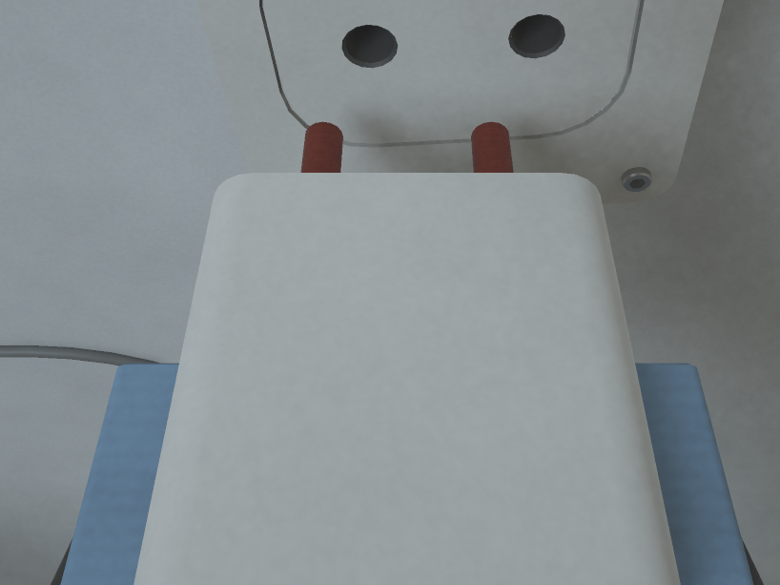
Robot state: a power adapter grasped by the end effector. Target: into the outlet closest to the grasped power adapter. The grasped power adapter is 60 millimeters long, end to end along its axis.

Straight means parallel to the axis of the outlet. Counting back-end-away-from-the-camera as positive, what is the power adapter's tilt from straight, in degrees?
-6 degrees

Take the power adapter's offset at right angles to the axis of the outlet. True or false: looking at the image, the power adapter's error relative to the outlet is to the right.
False

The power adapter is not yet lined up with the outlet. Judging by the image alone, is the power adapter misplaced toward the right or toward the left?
Toward the left

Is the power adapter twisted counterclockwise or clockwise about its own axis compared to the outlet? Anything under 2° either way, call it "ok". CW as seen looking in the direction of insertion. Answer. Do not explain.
clockwise

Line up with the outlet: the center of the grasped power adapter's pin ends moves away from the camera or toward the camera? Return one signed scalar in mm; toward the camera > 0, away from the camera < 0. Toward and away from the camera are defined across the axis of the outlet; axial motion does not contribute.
6.7

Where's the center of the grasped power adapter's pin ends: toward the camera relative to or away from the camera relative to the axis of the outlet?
away

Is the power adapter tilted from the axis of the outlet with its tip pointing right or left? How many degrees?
right, 1°

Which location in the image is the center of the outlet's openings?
(452, 41)

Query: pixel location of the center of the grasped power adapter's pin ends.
(407, 133)

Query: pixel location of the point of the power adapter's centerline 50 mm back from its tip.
(407, 558)

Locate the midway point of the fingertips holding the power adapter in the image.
(407, 389)

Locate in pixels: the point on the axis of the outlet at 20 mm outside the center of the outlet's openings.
(462, 175)

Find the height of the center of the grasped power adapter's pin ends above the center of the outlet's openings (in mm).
7.6 mm

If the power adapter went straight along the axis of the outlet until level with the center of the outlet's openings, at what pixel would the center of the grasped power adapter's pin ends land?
(406, 87)

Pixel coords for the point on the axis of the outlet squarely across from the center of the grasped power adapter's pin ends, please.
(456, 88)

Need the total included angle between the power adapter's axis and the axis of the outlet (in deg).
6°
